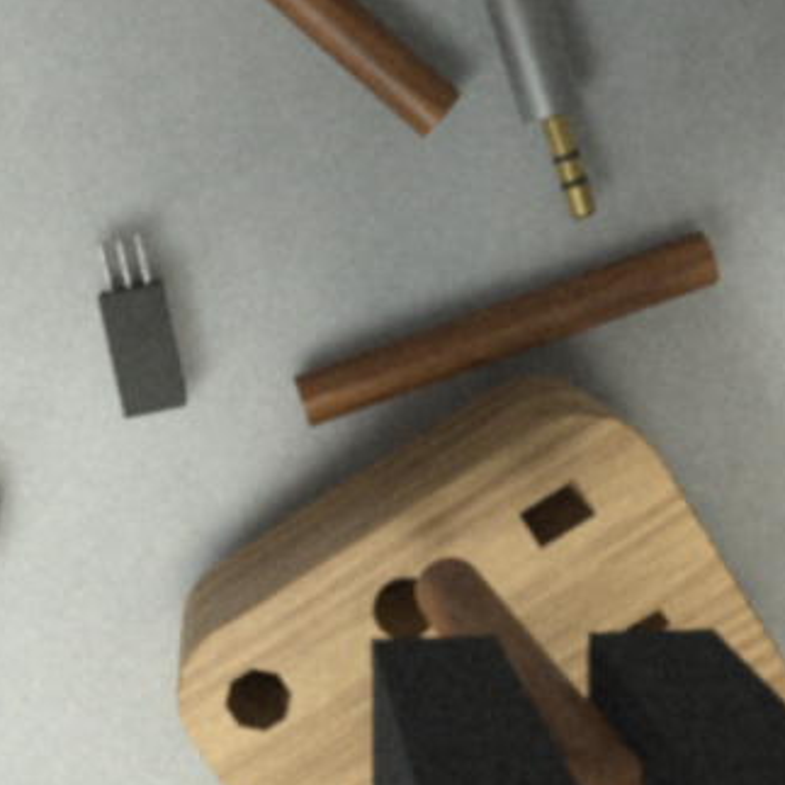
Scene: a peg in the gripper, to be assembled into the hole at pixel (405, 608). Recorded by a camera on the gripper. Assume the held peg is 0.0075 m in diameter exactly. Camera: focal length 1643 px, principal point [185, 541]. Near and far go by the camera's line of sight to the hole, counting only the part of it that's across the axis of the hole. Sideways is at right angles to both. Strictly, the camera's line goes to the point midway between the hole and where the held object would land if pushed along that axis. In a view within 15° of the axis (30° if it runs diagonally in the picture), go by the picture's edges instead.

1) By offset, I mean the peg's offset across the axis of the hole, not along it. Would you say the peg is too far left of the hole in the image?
No
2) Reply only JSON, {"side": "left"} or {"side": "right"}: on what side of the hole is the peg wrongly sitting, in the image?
{"side": "right"}
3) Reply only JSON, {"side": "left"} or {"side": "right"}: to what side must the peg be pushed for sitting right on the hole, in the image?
{"side": "left"}
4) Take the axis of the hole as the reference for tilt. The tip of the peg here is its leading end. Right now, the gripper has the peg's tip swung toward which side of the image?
Left
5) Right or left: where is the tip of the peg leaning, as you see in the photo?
left
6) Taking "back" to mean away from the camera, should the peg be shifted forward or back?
back
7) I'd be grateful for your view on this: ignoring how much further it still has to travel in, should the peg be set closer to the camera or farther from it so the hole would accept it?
farther
